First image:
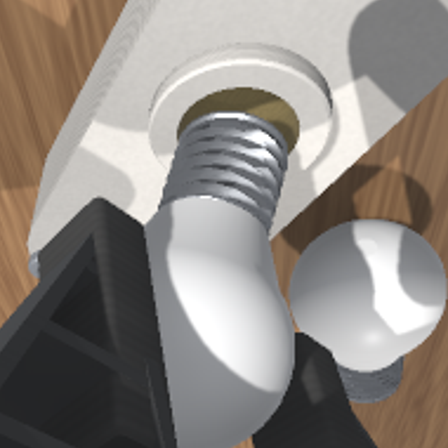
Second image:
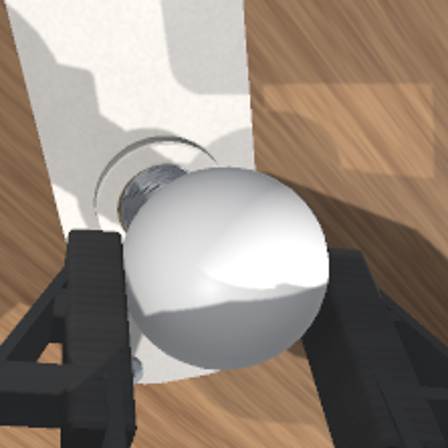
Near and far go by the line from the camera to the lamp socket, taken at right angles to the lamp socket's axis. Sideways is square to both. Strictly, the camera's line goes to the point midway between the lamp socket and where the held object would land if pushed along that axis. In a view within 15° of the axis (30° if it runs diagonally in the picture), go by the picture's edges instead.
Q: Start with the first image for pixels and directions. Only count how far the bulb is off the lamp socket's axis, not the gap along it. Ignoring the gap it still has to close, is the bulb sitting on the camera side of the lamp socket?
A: No

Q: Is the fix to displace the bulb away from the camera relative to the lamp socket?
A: No

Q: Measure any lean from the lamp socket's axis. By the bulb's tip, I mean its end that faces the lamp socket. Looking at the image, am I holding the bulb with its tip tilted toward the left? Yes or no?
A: No

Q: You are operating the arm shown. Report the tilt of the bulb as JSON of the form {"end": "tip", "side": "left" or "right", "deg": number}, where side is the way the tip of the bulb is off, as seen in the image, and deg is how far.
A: {"end": "tip", "side": "right", "deg": 9.4}

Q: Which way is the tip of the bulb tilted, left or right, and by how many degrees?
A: Right, 9.4 degrees

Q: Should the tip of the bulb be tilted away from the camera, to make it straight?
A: Yes

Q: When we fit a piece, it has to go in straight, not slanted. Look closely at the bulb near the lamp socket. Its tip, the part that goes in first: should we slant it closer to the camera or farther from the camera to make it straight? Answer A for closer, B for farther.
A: B
